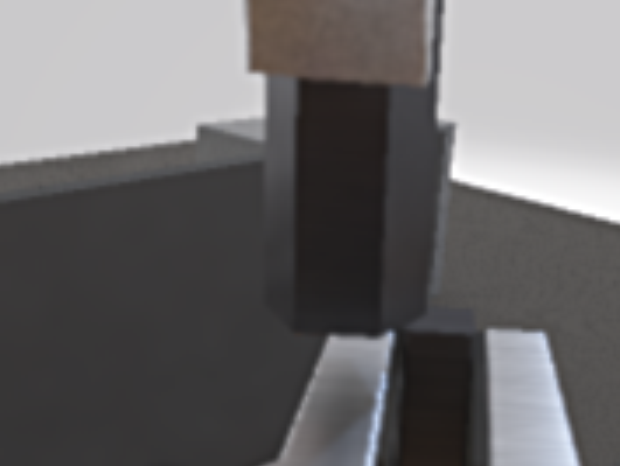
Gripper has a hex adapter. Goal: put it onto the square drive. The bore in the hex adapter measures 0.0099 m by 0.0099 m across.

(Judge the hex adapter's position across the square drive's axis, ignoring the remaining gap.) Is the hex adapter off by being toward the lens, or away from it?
Toward the lens, 6 mm.
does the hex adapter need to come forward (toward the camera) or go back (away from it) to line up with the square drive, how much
back, 6 mm
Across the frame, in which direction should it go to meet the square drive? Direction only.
right
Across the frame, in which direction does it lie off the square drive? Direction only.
left
